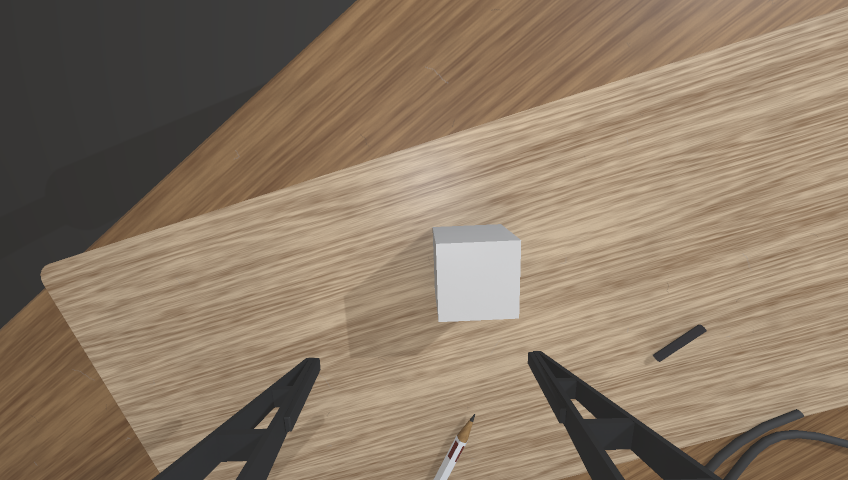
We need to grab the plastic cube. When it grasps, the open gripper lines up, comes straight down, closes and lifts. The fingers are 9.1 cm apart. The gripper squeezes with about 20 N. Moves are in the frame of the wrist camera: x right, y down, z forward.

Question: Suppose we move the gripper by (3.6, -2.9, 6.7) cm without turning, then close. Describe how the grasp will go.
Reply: It's held firmly, and lifts cleanly.
